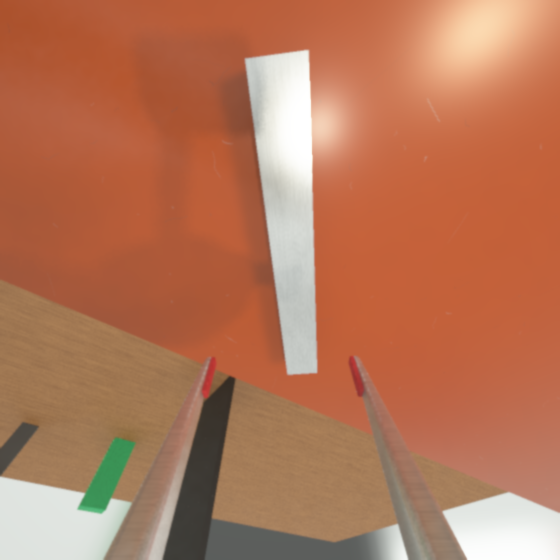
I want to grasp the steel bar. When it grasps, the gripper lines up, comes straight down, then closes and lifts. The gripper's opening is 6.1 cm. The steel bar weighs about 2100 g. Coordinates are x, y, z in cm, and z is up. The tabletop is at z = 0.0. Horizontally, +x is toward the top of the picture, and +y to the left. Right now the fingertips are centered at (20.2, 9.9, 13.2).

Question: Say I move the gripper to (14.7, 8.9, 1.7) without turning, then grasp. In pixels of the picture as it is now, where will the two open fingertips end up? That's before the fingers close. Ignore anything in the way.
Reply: (261, 300) and (323, 299)

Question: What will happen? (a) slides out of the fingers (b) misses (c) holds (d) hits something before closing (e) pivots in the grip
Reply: e

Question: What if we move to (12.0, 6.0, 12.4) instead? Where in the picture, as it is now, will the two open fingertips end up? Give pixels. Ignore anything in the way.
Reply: (294, 429) and (384, 429)

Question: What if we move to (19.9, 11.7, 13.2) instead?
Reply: (178, 363) and (309, 362)

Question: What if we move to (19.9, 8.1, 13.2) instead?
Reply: (257, 364) and (388, 363)

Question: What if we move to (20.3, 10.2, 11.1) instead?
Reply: (219, 327) and (334, 326)
